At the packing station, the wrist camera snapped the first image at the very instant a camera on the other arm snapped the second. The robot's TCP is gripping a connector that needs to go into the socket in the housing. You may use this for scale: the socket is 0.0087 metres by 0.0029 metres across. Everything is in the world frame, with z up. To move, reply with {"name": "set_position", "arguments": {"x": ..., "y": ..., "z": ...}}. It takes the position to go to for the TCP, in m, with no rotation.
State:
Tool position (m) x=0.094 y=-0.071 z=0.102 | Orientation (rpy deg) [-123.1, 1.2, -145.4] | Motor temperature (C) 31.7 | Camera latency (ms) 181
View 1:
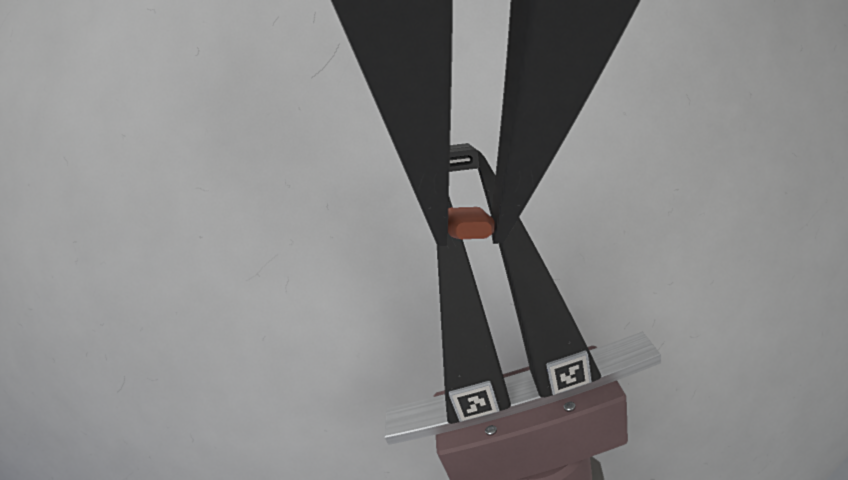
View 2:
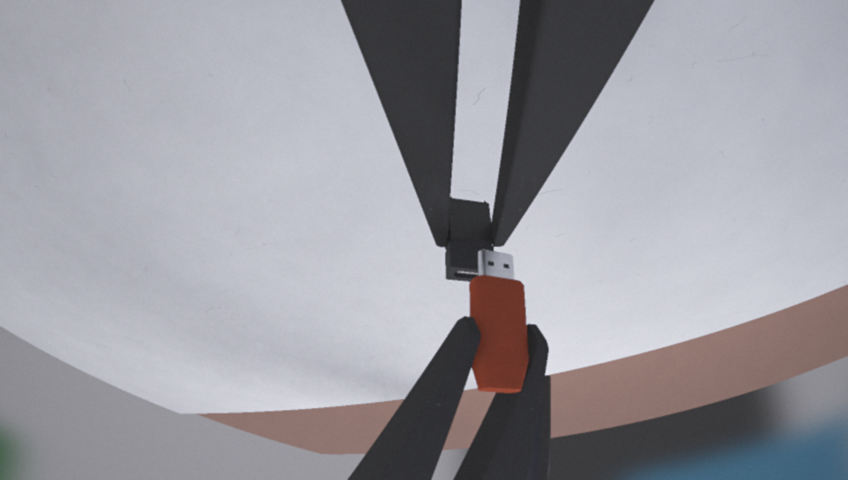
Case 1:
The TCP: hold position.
{"name": "set_position", "arguments": {"x": 0.094, "y": -0.071, "z": 0.102}}
